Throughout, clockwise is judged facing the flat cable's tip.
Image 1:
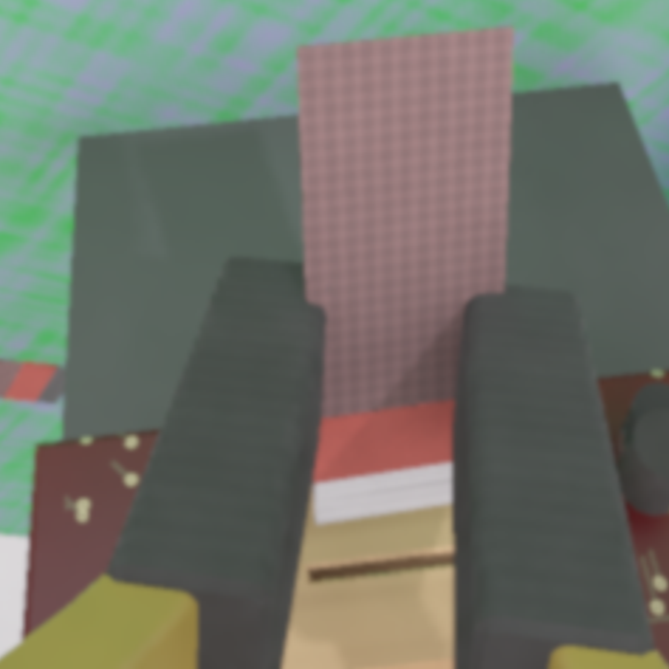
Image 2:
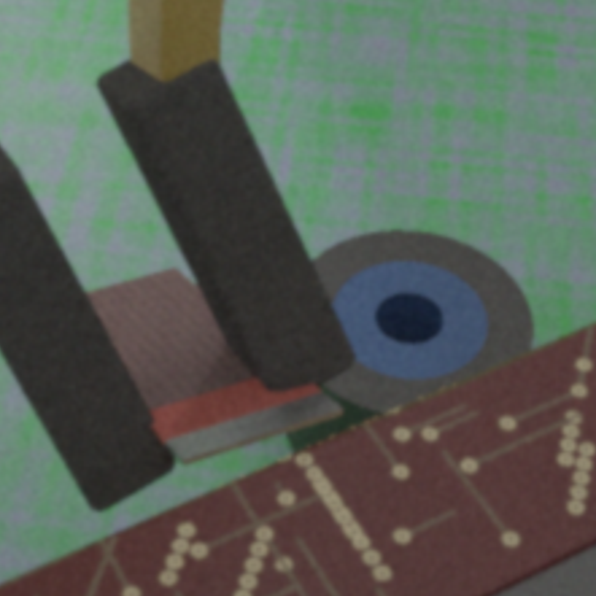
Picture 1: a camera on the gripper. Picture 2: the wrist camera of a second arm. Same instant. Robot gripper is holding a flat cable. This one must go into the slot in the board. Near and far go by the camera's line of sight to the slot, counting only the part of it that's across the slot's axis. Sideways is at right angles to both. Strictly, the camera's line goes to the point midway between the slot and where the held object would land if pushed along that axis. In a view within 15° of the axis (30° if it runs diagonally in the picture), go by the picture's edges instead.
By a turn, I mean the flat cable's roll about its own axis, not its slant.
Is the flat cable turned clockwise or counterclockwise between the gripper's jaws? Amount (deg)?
clockwise, 17°
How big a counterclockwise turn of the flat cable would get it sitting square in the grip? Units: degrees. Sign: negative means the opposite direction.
17
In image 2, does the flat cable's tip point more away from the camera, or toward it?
toward
